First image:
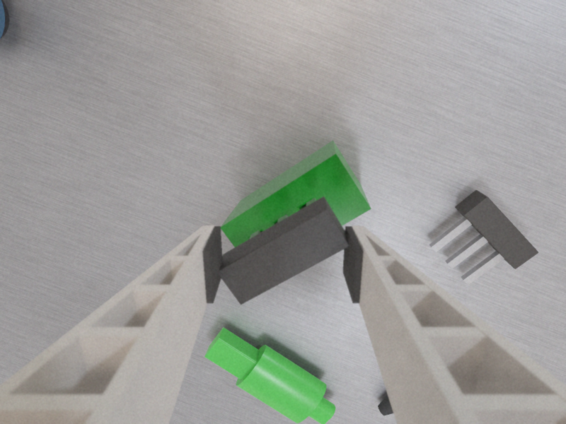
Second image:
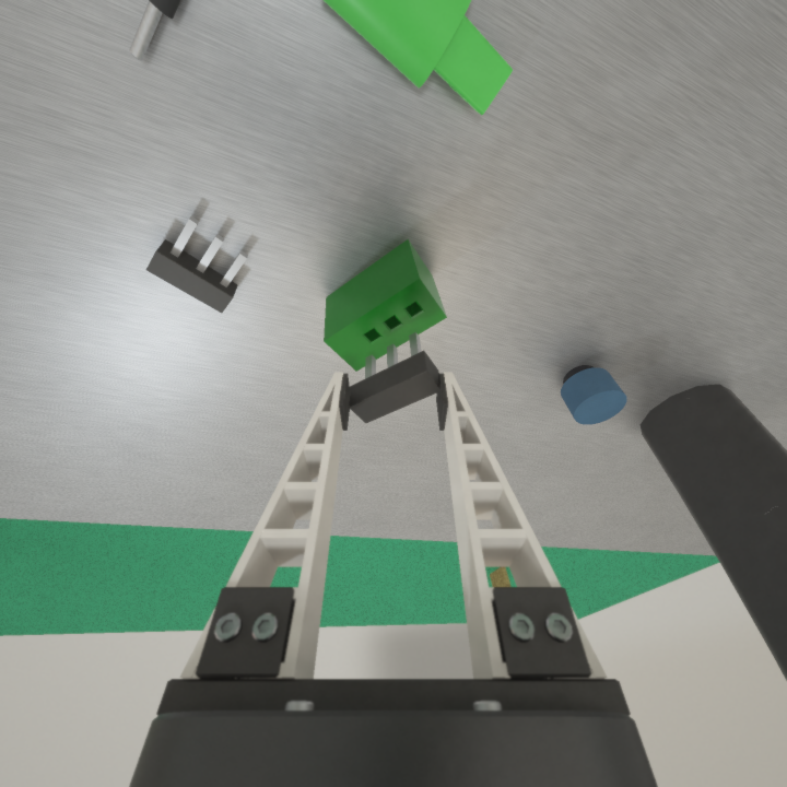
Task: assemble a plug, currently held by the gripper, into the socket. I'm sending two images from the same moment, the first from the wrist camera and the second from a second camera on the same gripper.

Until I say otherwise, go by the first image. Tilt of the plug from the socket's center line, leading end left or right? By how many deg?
4° left
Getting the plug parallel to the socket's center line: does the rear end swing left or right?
left
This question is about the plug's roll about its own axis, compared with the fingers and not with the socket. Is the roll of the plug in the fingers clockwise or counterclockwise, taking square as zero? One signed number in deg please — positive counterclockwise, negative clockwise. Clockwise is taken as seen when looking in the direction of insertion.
32
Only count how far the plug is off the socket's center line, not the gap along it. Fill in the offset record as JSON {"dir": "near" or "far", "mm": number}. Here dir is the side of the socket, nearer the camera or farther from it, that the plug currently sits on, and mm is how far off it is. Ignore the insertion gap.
{"dir": "near", "mm": 6.1}
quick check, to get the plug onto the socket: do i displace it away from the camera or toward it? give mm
away from the camera, 6.1 mm
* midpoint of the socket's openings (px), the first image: (283, 225)
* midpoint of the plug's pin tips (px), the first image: (284, 220)
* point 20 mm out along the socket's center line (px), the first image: (278, 245)
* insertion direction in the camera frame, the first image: [0.10, -0.30, 0.95]
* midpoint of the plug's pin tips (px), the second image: (392, 347)
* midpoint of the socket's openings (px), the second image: (392, 323)
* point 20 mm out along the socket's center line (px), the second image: (397, 350)
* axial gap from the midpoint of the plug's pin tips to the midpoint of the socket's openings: 10.8 mm
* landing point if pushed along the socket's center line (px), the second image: (389, 333)
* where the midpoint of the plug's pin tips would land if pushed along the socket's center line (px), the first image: (287, 211)
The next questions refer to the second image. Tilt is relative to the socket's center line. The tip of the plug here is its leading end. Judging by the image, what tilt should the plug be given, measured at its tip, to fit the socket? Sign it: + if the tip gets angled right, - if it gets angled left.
-4°
